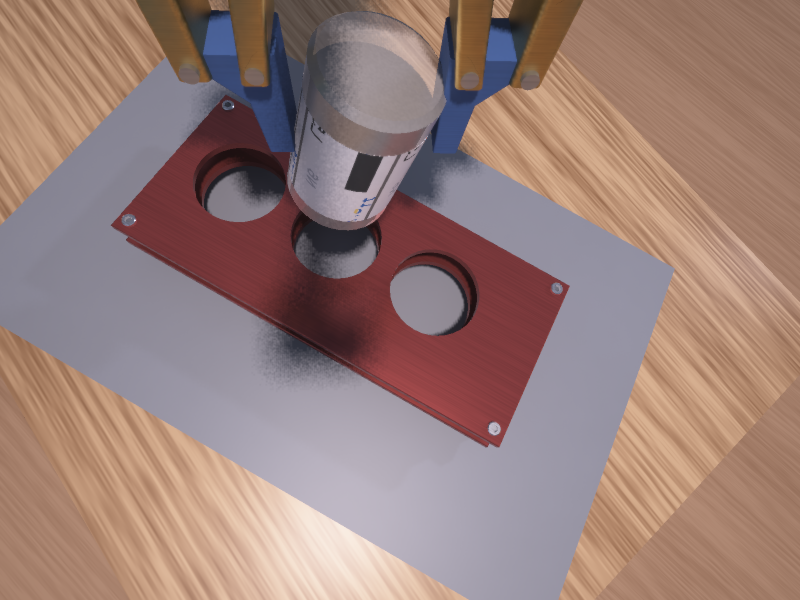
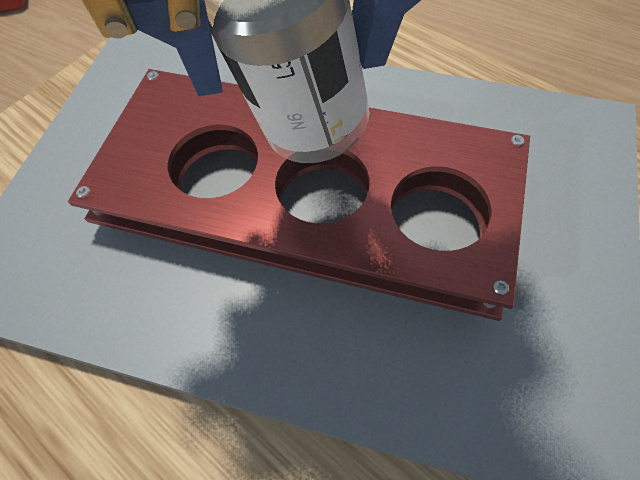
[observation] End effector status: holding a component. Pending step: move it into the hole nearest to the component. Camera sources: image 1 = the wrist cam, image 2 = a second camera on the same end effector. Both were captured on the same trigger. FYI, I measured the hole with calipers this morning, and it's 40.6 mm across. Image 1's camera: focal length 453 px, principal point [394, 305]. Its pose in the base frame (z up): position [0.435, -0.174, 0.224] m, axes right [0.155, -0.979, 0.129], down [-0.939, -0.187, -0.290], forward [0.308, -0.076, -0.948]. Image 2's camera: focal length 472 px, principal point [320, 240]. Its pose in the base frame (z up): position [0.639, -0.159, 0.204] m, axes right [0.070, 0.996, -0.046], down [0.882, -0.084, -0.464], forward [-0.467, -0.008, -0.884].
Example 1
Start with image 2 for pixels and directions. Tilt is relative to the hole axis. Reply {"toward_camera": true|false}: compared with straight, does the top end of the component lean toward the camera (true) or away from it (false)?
{"toward_camera": true}
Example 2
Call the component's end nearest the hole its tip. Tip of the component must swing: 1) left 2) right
1
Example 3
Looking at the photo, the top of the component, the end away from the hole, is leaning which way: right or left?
left
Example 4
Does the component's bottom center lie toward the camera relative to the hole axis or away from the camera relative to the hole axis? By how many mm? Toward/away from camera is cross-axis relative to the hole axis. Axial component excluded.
toward, 1.3 mm
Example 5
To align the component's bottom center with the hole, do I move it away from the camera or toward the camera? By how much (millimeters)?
away, 1.3 mm
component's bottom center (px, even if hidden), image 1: [338, 186]
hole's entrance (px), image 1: [336, 235]
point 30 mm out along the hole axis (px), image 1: [337, 202]
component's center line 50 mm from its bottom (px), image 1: [374, 87]
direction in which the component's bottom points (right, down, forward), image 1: [-0.30, 0.29, 0.91]
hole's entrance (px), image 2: [322, 182]
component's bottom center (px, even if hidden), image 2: [317, 121]
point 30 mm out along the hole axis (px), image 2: [318, 135]
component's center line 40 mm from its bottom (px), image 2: [285, 30]
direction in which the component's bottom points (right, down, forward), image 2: [0.21, 0.41, 0.89]
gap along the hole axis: 39.4 mm
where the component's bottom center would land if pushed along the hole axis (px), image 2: [321, 184]
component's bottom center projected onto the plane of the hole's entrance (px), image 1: [337, 233]
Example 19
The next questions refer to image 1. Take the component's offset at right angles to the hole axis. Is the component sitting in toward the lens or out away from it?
out
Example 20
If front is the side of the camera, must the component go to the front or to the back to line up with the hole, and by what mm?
To the front, 1.3 mm.
